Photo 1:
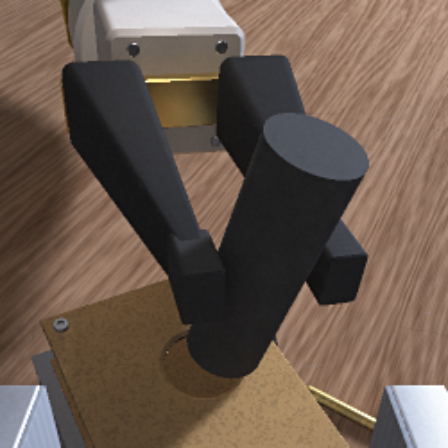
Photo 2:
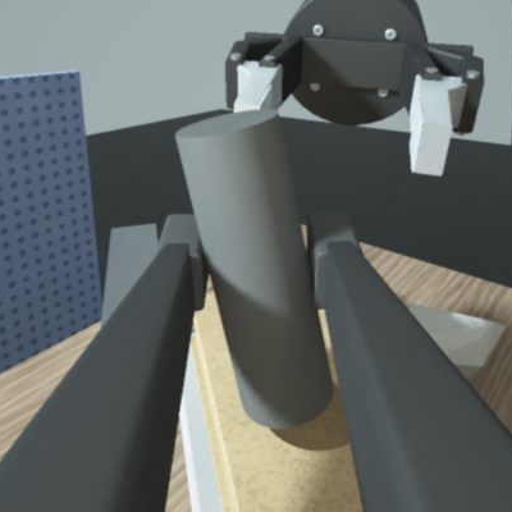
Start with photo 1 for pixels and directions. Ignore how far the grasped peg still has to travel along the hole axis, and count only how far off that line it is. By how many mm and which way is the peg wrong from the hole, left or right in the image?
6.0 mm right

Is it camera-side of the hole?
No.

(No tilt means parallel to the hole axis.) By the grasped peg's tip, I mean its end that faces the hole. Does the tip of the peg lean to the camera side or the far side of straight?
It leans to the camera side, by 3°.

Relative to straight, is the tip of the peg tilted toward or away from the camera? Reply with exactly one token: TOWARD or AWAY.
TOWARD

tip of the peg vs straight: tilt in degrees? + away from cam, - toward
-3°

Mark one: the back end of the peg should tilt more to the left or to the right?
left

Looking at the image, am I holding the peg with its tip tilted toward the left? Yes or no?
Yes
